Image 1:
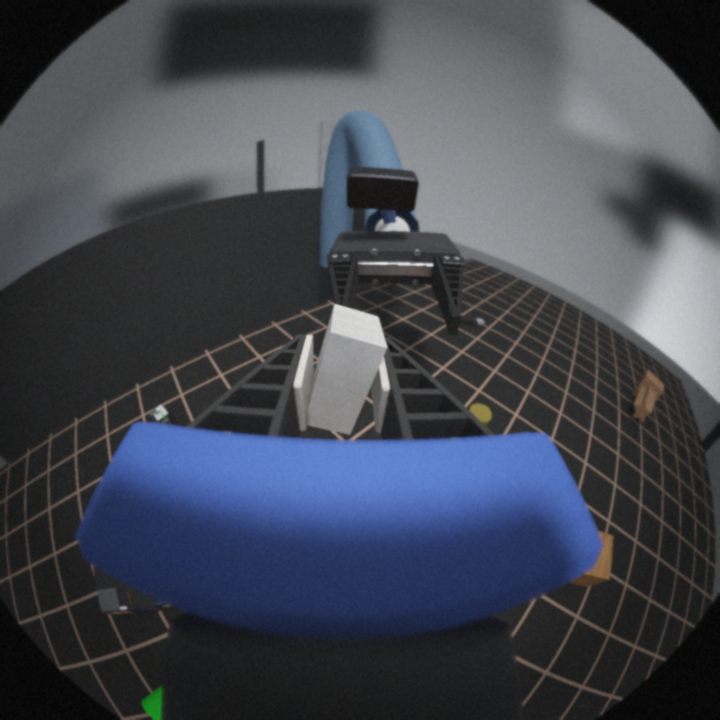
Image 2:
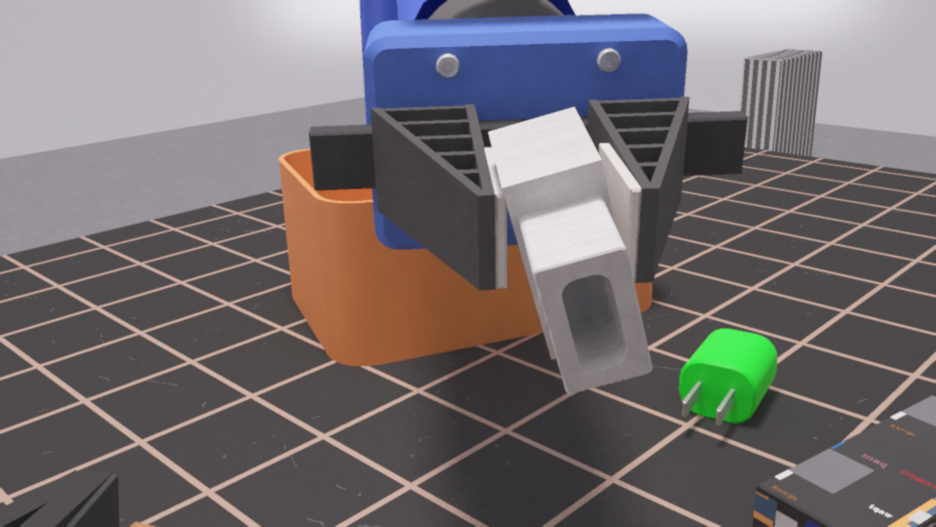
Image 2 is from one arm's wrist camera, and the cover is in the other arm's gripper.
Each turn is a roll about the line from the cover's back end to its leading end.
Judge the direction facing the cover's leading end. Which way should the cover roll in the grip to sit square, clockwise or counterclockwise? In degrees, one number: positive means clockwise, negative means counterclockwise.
15
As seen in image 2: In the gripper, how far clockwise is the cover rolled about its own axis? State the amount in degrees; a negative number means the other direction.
-15
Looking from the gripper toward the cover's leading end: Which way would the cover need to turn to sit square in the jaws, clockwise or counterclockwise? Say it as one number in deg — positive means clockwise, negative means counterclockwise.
-15
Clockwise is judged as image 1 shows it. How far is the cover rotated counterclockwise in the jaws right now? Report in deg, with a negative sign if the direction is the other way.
-15
